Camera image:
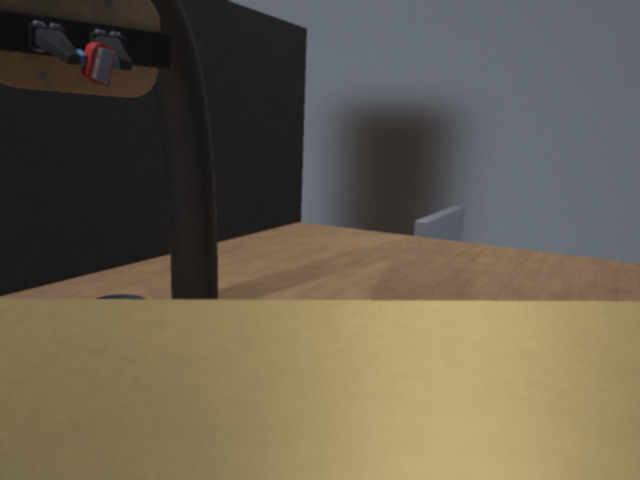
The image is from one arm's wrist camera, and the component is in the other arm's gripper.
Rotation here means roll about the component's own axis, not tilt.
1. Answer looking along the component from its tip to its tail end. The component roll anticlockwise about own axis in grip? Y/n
no
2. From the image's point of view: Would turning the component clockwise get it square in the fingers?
no
